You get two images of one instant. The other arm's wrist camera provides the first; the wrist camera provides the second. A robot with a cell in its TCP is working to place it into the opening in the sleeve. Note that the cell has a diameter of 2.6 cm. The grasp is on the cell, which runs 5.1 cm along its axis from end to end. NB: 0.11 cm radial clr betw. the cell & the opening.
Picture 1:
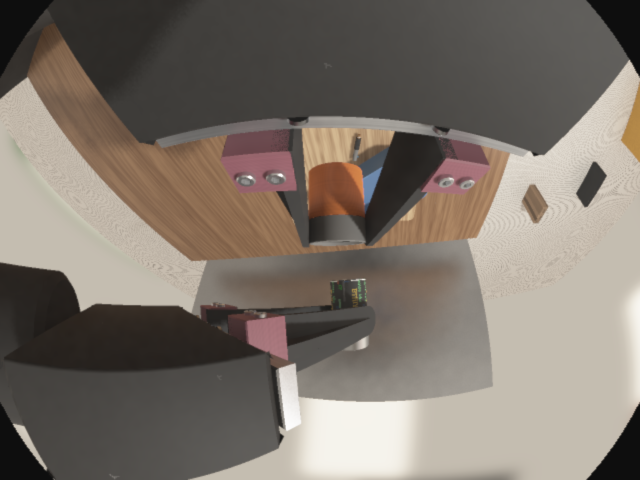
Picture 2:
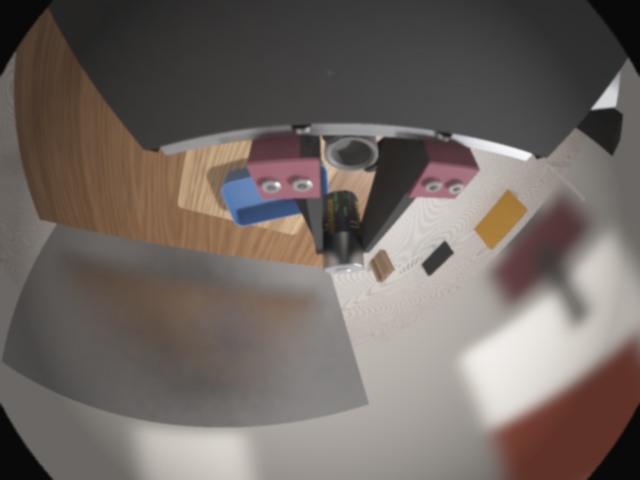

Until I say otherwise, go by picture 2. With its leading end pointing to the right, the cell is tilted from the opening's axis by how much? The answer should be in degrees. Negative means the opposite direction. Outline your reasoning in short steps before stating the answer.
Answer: Leading end at (339, 199)
50 mm back along its center line: (343, 270)
If it were straight, that would be at (337, 270)
The difference has a component of 6.3 px to the right
At about 1.61 px/mm, that's 6.3 / 1.61 = 3.9 mm
Its rear end leans asin(3.9 / 50) = 4° that way, so its leading end points to the left
Answer: -4
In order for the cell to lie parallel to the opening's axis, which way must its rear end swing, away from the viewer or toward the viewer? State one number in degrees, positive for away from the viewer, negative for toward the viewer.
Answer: 1
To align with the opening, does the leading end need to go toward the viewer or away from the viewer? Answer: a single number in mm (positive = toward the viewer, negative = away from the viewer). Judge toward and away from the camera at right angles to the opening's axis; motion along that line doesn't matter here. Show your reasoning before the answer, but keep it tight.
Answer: Picture 2: leading end at (339, 199), opening at (351, 155)
Picture 1: leading end at (347, 279), opening at (337, 243)
Let g be the gap along the axis, d the offset away from picture 2's camera, and s the offset to the right in picture 2
s ≈ -8.1 mm
In picture 2 it looks 30.3 mm out along the axis: 0.76 g + 0.65 d + 0.02 s = 30.3
In picture 1 it looks 26.3 mm out along the axis: 1.0 g + 0.06 d - 0.06 s = 26.3
Solving: g = 24.7 mm, d = 17.9 mm
Answer: 17.9
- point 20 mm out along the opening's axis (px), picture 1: (338, 274)
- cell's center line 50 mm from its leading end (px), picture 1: (351, 345)
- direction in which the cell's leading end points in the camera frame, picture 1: [-0.05, -0.98, 0.18]
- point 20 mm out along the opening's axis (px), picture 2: (351, 179)
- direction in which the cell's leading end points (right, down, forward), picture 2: [-0.02, -0.94, 0.35]
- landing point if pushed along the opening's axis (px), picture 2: (339, 170)
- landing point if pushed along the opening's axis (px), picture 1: (346, 245)
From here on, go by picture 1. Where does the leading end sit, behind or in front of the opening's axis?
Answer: behind
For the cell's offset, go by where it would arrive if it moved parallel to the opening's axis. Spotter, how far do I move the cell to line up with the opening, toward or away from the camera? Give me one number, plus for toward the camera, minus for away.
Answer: +18.5 mm
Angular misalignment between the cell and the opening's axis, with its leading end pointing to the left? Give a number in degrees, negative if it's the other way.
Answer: 2
